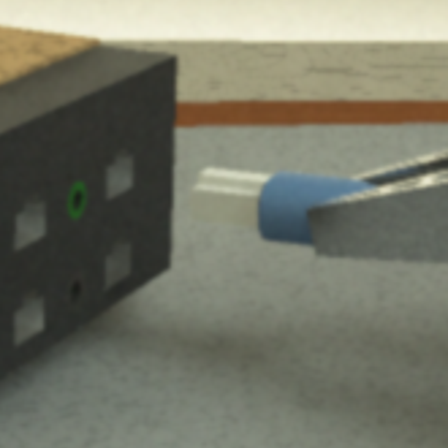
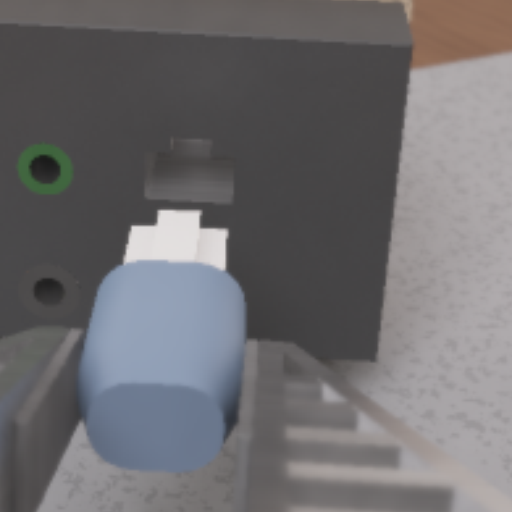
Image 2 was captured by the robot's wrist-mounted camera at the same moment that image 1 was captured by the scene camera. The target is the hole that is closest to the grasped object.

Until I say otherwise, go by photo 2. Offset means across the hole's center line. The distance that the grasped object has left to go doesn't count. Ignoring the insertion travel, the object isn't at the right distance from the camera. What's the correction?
Bring it closer to the camera.
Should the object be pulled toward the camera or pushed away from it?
pulled
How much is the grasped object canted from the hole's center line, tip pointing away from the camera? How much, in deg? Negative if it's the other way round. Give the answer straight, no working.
1.3
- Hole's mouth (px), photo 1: [120, 177]
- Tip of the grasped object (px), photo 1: [201, 196]
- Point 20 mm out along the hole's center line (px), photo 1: [209, 190]
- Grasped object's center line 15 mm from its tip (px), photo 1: [270, 205]
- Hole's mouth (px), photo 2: [189, 178]
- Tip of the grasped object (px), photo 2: [178, 250]
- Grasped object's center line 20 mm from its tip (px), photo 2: [168, 332]
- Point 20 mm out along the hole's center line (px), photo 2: [176, 244]
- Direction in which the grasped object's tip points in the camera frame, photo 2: [0.02, -0.46, 0.89]
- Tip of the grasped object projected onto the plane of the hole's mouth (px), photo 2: [191, 189]
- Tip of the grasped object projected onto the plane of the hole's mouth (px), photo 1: [120, 184]
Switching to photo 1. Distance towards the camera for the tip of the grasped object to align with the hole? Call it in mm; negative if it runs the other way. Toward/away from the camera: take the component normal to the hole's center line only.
0.7
